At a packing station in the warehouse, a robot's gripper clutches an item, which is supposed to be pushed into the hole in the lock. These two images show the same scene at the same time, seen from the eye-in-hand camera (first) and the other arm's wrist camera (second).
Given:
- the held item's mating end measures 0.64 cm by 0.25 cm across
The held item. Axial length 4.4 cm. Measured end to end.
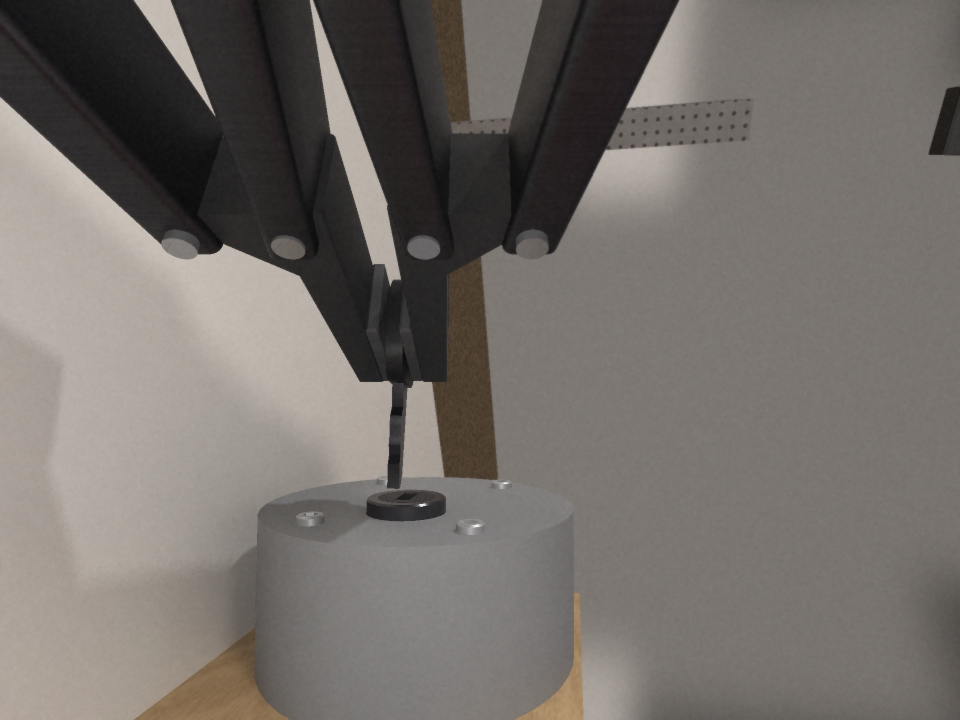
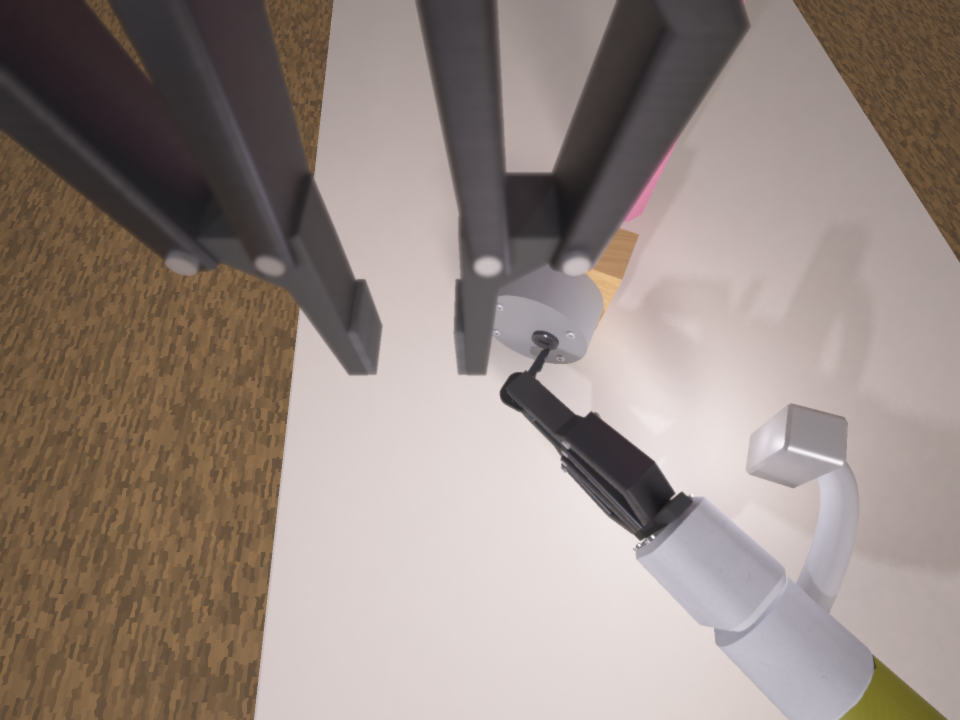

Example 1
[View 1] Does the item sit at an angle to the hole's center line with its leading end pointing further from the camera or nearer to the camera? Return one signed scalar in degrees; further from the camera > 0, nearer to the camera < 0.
-8
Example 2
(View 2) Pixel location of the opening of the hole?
(544, 342)
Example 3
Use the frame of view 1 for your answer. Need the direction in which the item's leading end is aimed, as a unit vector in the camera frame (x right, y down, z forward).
[-0.03, 0.98, -0.19]
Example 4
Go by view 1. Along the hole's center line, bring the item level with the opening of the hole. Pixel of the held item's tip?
(393, 500)
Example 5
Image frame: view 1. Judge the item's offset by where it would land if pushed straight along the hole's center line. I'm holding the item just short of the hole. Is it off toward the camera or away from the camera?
It's off toward the camera.
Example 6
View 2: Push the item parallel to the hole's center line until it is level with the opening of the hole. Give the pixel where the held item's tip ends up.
(549, 346)
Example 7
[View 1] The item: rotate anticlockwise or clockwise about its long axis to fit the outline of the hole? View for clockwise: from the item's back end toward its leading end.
Clockwise
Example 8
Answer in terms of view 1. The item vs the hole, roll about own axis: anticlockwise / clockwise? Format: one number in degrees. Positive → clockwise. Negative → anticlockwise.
-10
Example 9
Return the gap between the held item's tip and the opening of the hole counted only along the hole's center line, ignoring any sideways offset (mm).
2 mm
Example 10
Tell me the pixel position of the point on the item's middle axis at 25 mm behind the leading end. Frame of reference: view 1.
(400, 372)
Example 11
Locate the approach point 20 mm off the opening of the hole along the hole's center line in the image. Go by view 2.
(532, 369)
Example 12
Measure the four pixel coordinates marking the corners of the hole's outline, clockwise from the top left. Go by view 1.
(394, 499), (404, 493), (418, 493), (408, 500)
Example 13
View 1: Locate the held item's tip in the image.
(393, 488)
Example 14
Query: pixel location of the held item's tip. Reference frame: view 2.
(548, 349)
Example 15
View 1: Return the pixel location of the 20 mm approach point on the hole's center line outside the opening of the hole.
(407, 404)
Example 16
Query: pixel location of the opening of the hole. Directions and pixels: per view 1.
(406, 496)
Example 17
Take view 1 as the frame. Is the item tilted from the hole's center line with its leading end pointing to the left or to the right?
Left
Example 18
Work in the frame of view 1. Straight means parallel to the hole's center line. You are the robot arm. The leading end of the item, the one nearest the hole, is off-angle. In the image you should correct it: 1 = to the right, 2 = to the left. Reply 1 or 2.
1
